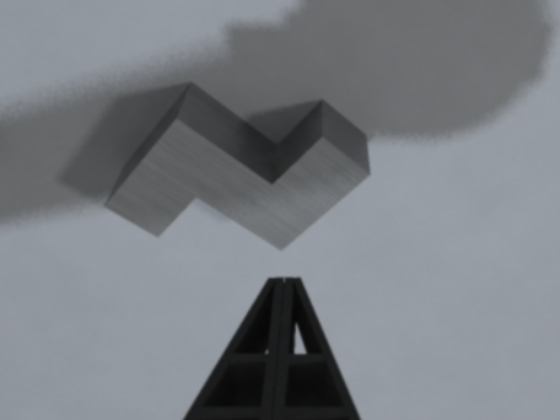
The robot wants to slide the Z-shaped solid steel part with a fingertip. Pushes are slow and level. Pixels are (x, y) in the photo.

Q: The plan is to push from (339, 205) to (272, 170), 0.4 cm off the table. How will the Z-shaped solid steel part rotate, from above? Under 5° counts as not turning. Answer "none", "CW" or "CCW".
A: none
